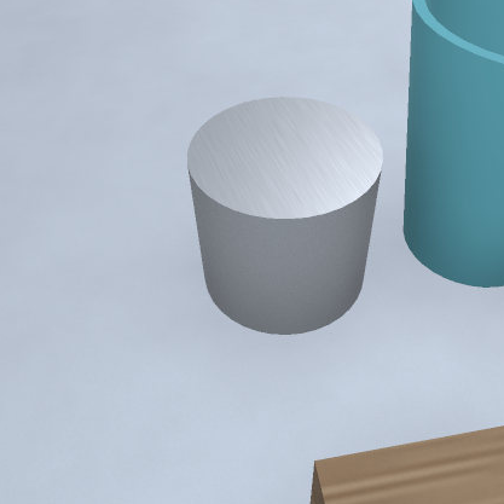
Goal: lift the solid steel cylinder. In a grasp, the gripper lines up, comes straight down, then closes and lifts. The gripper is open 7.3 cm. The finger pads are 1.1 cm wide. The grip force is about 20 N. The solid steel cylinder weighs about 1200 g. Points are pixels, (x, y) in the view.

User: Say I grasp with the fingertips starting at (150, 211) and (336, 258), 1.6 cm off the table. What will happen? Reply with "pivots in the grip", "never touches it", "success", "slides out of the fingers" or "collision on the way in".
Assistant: collision on the way in
